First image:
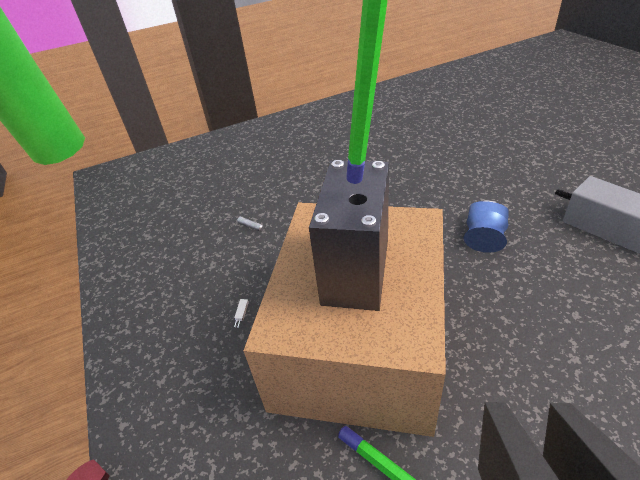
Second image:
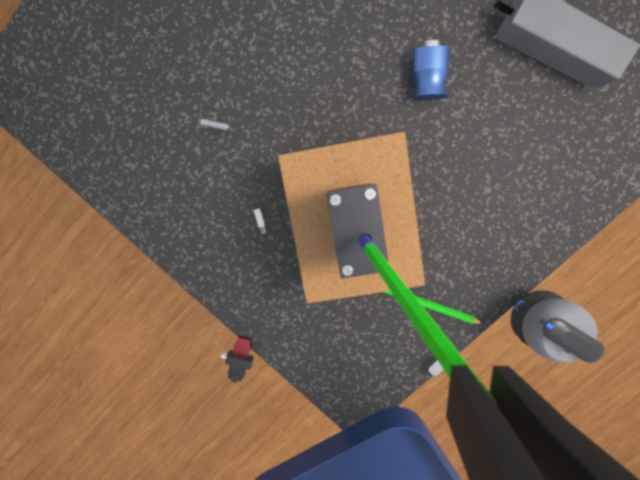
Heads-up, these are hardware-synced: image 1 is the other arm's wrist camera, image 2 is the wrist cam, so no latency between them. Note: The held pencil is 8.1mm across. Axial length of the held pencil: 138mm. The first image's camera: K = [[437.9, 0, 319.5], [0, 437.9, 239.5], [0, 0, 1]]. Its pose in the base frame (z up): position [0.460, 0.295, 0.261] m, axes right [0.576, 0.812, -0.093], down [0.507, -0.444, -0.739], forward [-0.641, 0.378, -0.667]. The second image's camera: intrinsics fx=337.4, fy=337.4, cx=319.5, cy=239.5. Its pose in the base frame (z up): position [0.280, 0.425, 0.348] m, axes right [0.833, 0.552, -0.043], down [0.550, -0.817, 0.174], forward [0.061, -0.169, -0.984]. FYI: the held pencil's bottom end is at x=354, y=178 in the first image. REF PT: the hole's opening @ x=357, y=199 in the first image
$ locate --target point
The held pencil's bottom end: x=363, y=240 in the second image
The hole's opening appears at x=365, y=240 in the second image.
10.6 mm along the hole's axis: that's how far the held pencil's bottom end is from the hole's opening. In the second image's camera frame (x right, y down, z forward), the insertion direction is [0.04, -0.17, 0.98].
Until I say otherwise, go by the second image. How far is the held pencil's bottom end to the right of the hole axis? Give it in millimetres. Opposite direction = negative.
-2.0
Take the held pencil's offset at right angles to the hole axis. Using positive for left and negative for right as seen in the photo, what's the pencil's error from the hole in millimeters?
+2.0 mm
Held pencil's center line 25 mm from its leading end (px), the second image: x=375, y=256
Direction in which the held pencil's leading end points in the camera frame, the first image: [-0.01, 0.55, 0.83]
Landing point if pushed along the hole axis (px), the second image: x=362, y=237
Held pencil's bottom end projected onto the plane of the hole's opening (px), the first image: x=355, y=196
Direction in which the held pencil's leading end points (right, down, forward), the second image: [-0.14, -0.36, 0.92]
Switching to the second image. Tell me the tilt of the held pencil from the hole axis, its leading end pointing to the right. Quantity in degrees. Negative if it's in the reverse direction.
-10.7
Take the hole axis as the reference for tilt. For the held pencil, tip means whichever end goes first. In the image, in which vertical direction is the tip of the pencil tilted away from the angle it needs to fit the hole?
Up
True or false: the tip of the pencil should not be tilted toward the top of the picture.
True
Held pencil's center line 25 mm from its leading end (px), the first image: x=358, y=141
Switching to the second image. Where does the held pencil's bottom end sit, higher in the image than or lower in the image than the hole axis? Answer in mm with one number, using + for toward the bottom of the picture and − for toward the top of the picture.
-2.0
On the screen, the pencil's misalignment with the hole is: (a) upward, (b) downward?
(a) upward
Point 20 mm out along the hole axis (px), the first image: x=356, y=165
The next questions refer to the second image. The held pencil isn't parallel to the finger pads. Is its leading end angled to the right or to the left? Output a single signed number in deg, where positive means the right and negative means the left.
-8.9
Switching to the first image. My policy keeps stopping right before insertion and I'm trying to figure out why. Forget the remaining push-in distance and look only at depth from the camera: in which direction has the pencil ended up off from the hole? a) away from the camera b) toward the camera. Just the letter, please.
a
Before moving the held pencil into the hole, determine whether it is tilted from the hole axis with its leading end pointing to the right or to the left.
Left
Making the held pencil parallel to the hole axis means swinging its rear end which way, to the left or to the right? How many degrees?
Left, 6.4 degrees
